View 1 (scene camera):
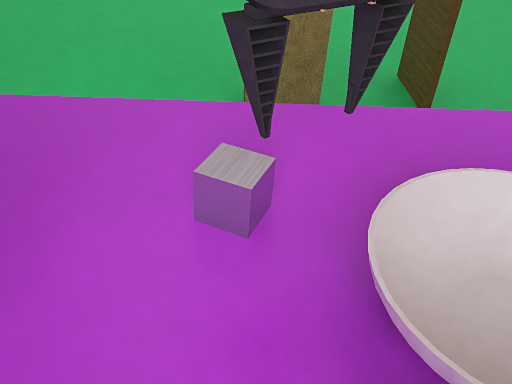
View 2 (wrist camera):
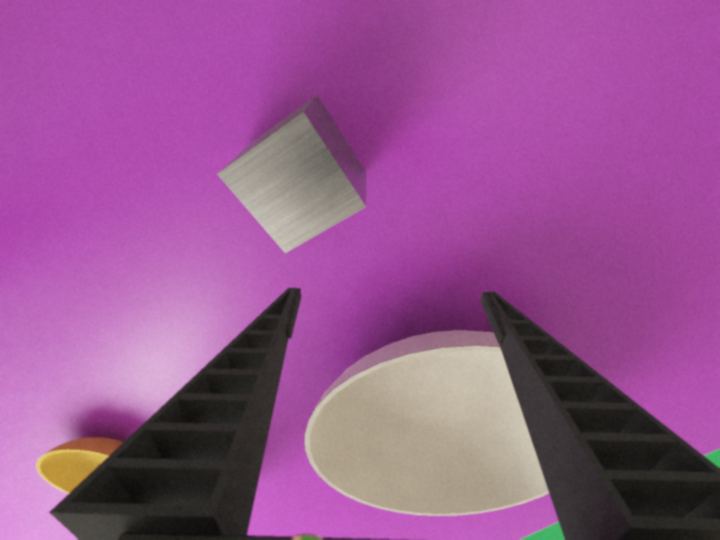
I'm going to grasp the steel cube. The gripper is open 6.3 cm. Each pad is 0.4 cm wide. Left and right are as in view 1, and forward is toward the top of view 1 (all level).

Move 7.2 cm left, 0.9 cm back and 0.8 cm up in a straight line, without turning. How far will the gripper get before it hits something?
All the way
